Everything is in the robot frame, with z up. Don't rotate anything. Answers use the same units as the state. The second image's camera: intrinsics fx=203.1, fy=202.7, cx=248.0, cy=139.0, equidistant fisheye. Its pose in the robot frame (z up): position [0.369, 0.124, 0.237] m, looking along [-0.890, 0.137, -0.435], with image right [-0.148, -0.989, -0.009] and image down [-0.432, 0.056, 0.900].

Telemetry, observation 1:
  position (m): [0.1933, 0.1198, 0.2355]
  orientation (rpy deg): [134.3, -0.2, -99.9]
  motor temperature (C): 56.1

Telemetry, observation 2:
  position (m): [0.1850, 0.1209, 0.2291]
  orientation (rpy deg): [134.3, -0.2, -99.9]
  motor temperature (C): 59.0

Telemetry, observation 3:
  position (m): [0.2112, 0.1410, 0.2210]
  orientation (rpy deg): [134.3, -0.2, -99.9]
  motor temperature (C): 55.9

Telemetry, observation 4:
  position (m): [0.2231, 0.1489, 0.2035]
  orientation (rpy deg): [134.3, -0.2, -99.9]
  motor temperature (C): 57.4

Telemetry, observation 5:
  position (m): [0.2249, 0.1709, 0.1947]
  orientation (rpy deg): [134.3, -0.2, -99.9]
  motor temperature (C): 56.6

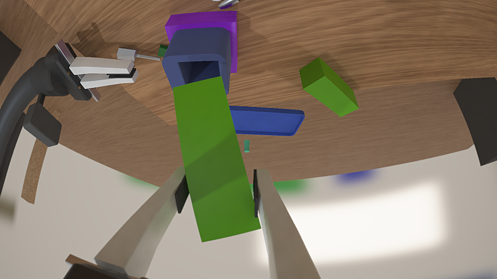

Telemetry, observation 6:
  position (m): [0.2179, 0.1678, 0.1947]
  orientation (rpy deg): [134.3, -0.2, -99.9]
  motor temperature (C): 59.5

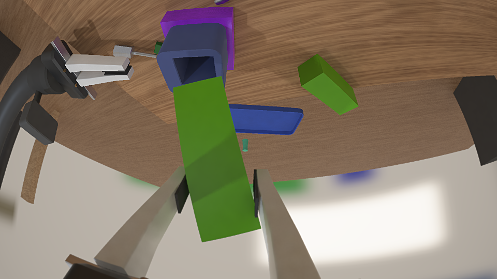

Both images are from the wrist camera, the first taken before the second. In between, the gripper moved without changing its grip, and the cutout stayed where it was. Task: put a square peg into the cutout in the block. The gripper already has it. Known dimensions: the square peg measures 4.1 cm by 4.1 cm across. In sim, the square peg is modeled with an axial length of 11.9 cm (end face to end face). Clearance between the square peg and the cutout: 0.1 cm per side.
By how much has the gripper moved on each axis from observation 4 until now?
[-0.0052, 0.0189, -0.0088]
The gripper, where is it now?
[0.2179, 0.1678, 0.1947]
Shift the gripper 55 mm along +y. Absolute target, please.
[0.2179, 0.2228, 0.1947]
